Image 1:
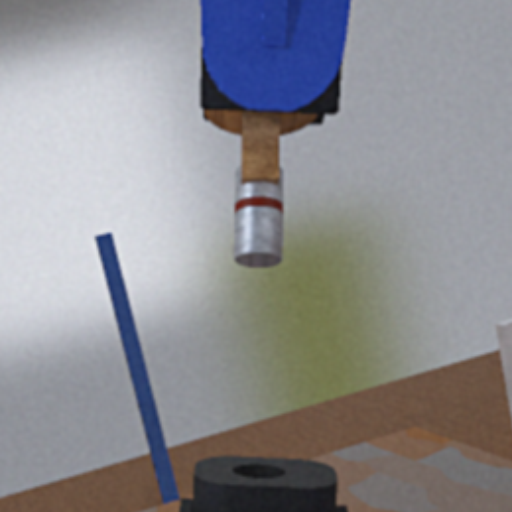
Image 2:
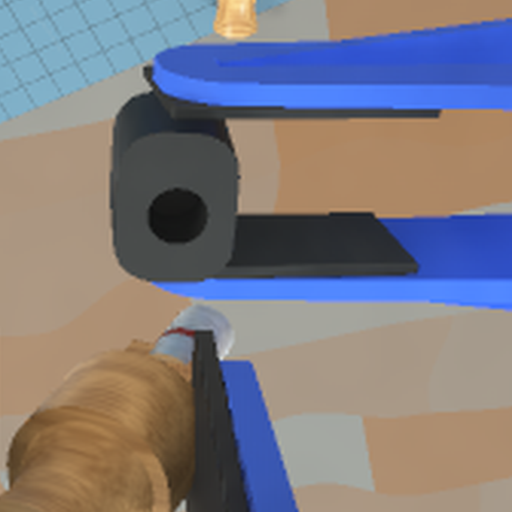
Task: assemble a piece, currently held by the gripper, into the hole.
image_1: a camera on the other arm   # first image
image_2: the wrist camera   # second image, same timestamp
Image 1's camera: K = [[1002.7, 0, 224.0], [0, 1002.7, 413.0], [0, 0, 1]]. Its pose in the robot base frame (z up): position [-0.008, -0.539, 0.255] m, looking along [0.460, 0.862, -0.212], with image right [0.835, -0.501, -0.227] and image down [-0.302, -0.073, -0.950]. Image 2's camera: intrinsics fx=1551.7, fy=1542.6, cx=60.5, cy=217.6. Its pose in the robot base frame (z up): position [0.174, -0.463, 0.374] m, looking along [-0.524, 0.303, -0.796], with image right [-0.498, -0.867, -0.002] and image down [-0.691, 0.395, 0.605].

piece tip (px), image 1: [258, 260]
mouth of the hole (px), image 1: [259, 471]
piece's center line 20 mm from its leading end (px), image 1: [260, 127]
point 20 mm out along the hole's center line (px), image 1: [265, 335]
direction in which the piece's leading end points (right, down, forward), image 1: [-0.02, 0.98, -0.19]
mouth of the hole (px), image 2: [177, 216]
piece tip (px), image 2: [204, 331]
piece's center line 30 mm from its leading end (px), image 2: [104, 461]
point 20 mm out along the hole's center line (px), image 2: [189, 279]
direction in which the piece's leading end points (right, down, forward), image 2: [0.39, -0.35, 0.85]
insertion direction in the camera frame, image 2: [0.00, -0.37, 0.93]
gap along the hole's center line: 30.7 mm
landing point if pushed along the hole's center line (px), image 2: [184, 227]
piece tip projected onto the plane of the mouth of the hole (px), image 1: [248, 472]
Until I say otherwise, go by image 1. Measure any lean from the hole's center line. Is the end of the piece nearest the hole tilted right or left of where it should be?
right
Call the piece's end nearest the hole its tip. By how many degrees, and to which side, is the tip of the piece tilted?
2° to the right
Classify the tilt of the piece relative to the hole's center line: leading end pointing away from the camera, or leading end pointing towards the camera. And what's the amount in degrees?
towards, 23°
